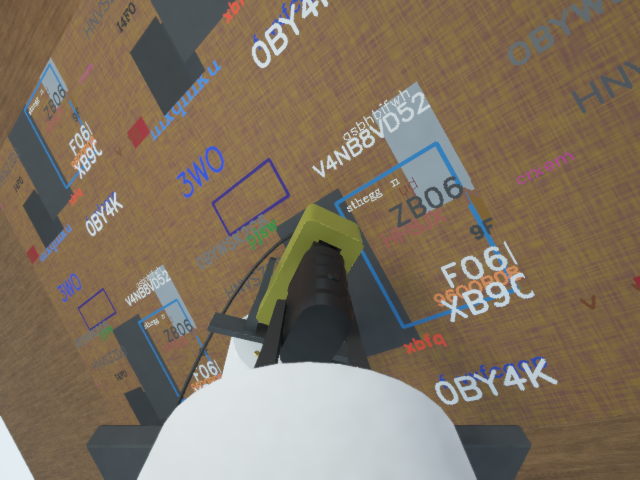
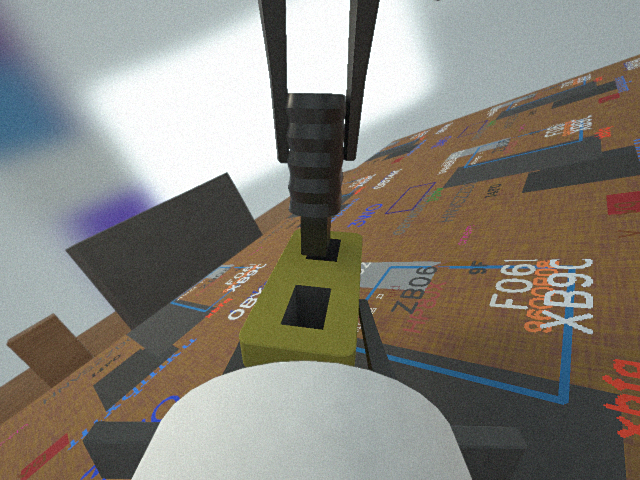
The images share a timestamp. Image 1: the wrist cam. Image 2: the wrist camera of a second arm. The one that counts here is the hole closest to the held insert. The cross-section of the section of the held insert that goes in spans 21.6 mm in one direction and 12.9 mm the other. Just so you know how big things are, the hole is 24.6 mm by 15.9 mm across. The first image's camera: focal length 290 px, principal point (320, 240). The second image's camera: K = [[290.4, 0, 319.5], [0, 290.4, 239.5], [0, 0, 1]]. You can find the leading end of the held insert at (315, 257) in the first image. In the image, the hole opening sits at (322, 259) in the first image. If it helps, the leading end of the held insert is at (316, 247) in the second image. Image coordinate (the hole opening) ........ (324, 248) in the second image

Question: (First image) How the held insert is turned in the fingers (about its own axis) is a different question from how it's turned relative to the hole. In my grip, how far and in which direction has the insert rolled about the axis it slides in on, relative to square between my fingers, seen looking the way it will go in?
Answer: 24° clockwise
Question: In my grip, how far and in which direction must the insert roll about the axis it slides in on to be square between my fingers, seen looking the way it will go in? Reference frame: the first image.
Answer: 24° counterclockwise
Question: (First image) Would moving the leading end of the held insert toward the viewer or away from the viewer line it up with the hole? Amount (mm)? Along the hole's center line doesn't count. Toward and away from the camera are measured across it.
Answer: away, 1.5 mm
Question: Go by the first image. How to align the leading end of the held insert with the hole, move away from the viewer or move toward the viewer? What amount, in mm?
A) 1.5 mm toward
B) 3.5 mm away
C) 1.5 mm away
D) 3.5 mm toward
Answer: C
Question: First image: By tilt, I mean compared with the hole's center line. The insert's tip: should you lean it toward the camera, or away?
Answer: toward
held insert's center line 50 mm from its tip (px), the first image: (315, 306)
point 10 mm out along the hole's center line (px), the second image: (324, 231)
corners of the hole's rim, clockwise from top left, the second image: (313, 237), (341, 239), (336, 261), (305, 259)
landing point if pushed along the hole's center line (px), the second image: (316, 248)
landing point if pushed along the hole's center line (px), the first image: (315, 257)
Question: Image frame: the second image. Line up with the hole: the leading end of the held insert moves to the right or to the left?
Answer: right
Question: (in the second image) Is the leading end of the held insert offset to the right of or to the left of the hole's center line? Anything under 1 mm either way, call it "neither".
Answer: left
